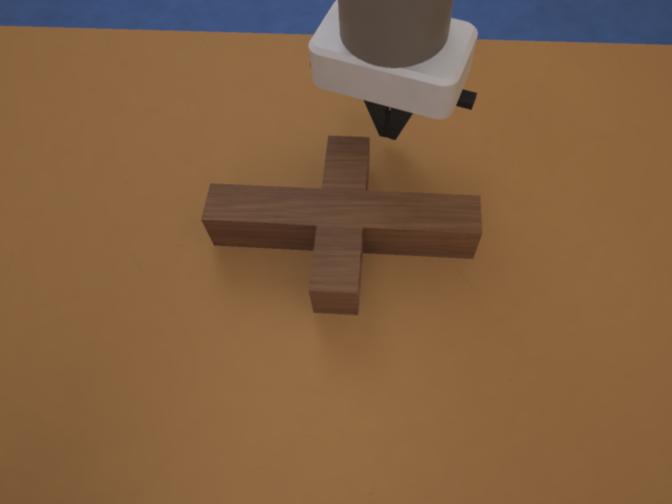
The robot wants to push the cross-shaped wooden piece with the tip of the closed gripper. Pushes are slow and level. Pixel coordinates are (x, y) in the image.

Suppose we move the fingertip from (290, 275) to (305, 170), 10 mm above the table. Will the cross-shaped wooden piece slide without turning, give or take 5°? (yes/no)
no
